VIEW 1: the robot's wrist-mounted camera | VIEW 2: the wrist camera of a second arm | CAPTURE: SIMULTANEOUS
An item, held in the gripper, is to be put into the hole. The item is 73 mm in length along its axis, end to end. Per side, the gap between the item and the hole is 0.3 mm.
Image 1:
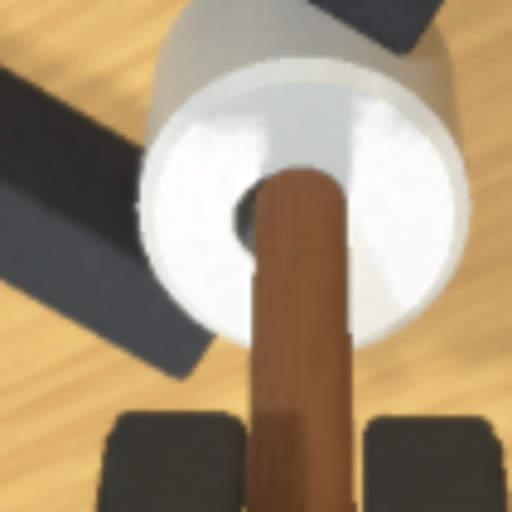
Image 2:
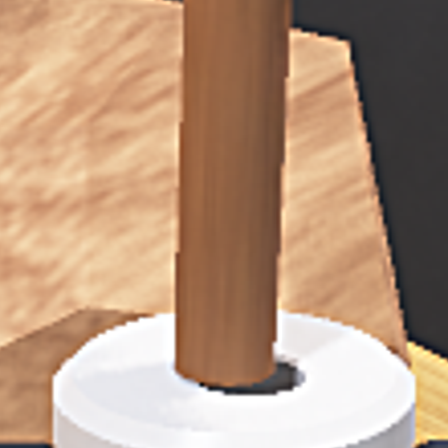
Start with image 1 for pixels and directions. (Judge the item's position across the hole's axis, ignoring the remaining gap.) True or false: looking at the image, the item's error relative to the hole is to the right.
True
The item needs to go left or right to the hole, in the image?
Left
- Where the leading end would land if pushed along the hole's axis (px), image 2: (223,371)
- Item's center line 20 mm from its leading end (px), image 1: (301,325)
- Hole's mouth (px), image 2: (251,373)
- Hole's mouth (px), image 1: (283,222)
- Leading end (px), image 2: (223,367)
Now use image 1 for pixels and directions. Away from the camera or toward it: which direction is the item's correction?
Away from the camera.
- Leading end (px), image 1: (301,207)
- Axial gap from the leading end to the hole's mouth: 0.3 mm
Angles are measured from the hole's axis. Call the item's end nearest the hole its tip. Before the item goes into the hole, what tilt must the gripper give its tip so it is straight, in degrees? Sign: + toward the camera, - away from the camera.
-2.6°
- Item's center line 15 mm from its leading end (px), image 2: (230,184)
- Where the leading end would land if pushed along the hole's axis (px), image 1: (301,205)
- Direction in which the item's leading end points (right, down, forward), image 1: [-0.02, -0.48, 0.88]
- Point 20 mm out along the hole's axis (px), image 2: (251,128)
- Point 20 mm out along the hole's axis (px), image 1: (282,331)
